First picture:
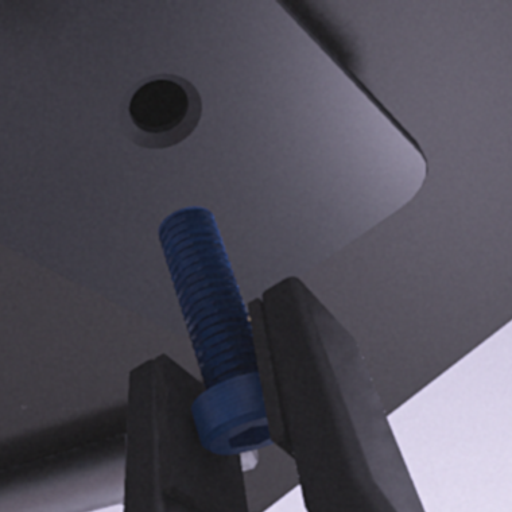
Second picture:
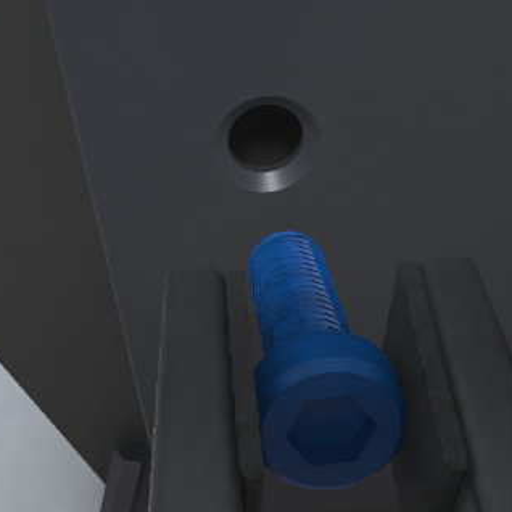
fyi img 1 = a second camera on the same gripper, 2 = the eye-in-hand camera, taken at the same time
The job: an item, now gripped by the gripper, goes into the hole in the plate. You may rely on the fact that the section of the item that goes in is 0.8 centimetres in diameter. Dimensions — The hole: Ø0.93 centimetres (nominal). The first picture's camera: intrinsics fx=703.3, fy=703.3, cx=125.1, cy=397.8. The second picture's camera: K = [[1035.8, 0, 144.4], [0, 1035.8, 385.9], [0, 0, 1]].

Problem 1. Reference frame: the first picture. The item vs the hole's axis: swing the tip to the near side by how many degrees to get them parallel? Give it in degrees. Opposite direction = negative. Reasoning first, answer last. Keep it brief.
Tip at (185, 224)
30 mm back along its center line: (252, 428)
If it were straight, that would be at (225, 415)
The difference has a component of 22.2 px to the far side
At about 4.33 px/mm, that's 22.2 / 4.33 = 5.1 mm
Its rear end leans asin(5.1 / 30) = 10° that way, so its tip points to the near side
Final answer: -10
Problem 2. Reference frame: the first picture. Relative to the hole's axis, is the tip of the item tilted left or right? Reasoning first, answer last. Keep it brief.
Tip at (185, 224)
30 mm back along its center line: (252, 428)
If it were straight, that would be at (225, 415)
The difference has a component of 24.9 px right
At about 8.92 px/mm, that's 24.9 / 8.92 = 2.8 mm
Its rear end leans asin(2.8 / 30) = 5° that way, so its tip points left
Final answer: left
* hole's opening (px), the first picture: (159, 113)
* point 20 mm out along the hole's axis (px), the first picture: (178, 203)
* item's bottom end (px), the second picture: (285, 264)
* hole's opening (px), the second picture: (266, 145)
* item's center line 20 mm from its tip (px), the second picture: (311, 361)
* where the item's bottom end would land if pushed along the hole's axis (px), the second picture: (263, 145)
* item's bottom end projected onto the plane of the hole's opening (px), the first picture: (161, 112)
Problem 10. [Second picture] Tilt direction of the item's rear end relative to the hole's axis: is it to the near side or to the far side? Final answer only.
near side
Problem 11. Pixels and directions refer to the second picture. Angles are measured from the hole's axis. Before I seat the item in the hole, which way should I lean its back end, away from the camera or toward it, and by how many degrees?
Away from the camera, by 11 degrees.
